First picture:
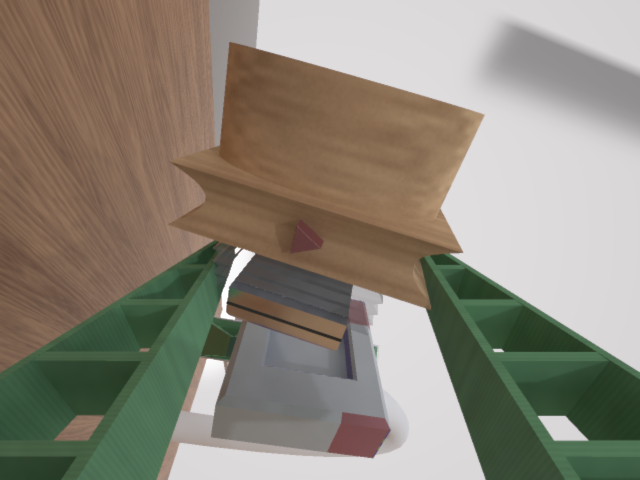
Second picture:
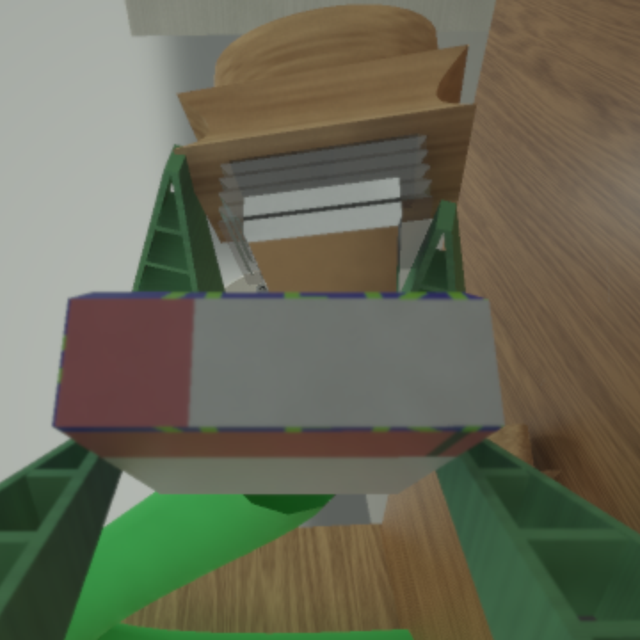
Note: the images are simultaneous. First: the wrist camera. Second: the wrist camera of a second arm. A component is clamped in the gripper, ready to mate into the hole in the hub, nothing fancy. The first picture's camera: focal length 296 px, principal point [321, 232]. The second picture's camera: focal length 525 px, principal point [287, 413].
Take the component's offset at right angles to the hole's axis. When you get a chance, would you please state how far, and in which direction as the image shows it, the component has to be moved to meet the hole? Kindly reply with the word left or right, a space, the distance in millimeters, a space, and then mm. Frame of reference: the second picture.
left 9.9 mm
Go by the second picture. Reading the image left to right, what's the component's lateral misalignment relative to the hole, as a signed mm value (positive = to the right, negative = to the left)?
+9.9 mm
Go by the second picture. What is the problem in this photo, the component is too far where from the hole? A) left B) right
B
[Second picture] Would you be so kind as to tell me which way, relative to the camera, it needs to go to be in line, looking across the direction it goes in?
Toward the camera
